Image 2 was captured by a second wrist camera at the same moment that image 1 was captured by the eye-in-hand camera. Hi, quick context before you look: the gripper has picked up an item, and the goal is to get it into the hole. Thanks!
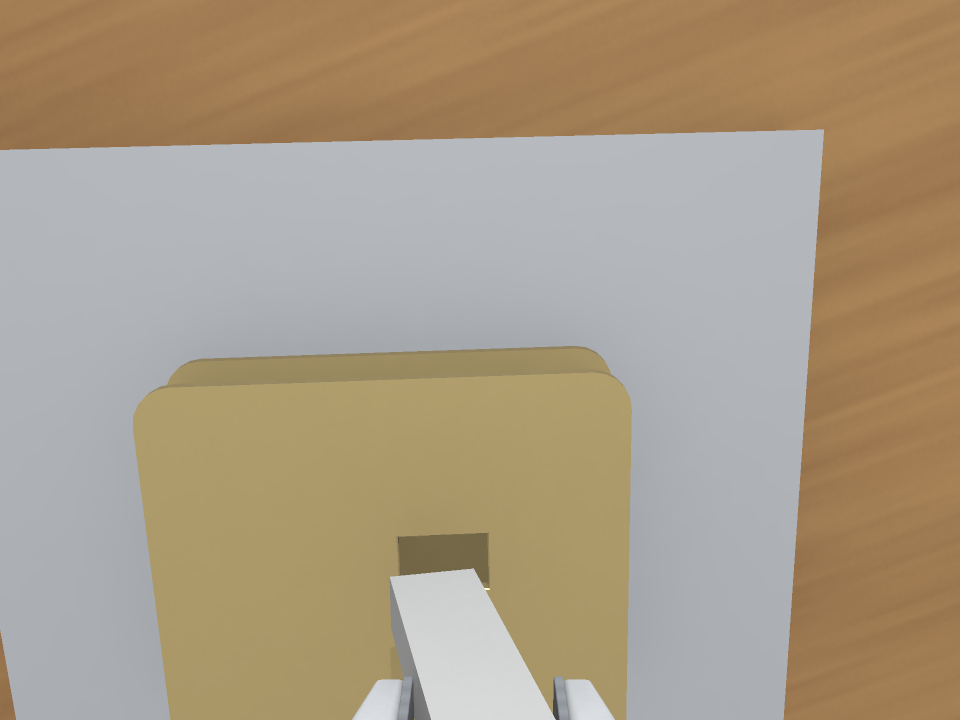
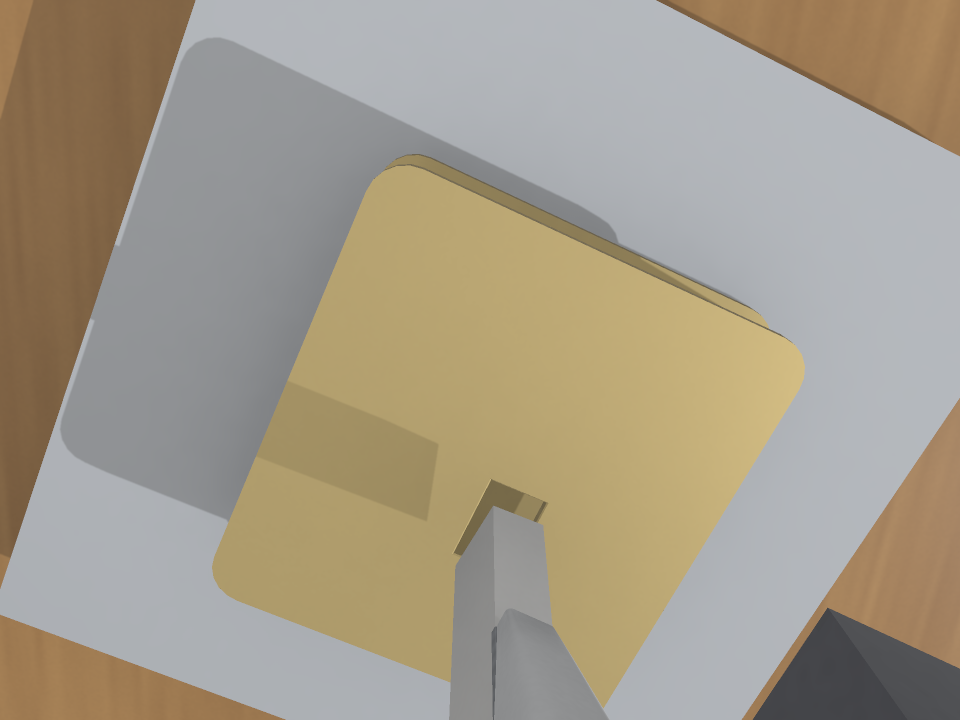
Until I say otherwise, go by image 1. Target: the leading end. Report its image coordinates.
(432, 598)
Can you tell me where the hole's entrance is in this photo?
(443, 563)
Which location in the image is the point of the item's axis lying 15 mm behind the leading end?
(453, 652)
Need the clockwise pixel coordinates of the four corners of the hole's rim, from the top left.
(397, 537), (487, 533), (488, 588), (400, 592)
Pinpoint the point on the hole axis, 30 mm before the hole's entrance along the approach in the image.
(444, 696)
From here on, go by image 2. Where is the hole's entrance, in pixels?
(499, 528)
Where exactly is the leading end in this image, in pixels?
(498, 545)
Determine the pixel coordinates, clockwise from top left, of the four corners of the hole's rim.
(491, 480), (546, 503), (507, 575), (453, 553)
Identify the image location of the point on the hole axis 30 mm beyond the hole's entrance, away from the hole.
(504, 671)
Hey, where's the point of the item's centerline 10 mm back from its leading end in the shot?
(499, 602)
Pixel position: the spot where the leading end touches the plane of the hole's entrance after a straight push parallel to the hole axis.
(497, 517)
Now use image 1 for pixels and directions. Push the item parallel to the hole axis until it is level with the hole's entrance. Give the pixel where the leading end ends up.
(433, 570)
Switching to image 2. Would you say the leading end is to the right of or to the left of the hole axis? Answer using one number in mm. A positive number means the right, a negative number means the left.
0
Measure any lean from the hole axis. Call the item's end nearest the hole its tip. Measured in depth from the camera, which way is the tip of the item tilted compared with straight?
Toward the camera
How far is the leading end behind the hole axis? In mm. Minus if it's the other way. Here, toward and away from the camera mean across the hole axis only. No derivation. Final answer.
-2
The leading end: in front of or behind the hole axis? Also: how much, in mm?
In front, 2 mm
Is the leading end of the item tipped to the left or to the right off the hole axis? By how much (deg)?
0 deg
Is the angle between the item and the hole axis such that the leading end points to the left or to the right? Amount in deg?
0 deg
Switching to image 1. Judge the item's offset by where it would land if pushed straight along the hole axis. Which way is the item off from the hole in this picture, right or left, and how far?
Left, 1 mm
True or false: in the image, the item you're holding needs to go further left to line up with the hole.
False
